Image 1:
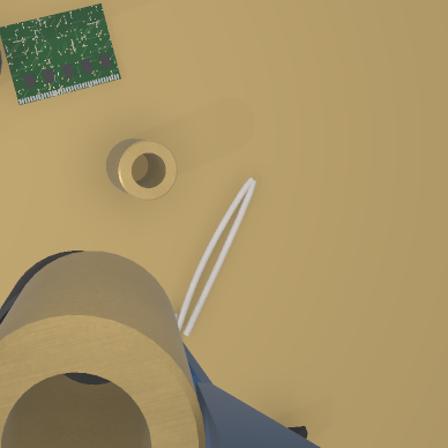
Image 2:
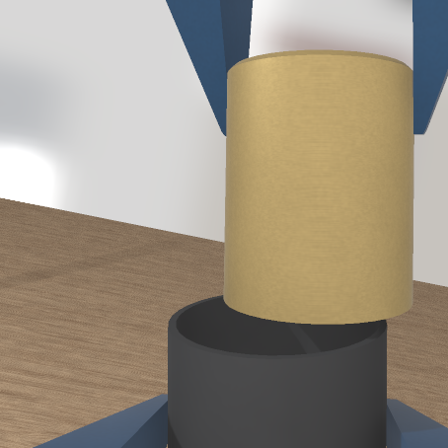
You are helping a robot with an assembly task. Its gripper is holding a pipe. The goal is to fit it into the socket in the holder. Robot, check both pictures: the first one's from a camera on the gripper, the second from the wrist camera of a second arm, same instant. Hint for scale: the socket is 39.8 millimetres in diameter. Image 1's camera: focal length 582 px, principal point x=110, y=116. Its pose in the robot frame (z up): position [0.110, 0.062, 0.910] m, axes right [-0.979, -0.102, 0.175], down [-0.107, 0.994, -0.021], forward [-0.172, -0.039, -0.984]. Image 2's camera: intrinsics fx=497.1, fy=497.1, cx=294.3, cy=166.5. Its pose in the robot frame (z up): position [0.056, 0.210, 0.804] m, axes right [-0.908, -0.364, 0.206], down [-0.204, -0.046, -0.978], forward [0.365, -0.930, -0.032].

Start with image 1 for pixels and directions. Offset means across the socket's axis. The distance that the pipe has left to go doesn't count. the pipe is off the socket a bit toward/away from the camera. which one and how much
toward, 9.5 mm

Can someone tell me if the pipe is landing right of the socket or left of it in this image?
It's landing right of it.

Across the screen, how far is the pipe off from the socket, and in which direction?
4.3 mm to the right

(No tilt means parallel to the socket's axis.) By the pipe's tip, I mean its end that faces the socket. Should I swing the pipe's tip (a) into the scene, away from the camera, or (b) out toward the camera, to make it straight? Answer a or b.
b

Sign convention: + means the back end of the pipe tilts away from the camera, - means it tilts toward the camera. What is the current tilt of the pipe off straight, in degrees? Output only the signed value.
-2

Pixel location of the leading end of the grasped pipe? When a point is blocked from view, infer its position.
x=93, y=335

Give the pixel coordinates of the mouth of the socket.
x=68, y=367

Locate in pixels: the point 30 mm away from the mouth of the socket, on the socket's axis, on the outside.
x=53, y=437

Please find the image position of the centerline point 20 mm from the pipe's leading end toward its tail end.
x=87, y=371

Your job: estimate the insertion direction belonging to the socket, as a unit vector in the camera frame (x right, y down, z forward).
[0.03, -0.01, 1.00]

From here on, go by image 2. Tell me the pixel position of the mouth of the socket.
x=278, y=317

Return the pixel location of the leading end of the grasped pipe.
x=317, y=296

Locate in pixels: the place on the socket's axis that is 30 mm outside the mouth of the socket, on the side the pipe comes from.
x=278, y=166

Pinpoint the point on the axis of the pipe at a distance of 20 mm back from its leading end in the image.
x=318, y=202

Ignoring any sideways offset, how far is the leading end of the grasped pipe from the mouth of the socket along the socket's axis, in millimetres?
2.3 mm

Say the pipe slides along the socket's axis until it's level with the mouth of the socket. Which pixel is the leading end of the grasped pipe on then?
x=317, y=307

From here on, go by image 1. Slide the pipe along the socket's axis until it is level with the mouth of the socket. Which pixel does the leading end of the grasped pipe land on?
x=93, y=331

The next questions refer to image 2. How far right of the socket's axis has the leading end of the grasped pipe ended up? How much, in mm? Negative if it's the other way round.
+8.0

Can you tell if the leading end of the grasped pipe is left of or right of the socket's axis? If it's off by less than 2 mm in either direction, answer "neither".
right
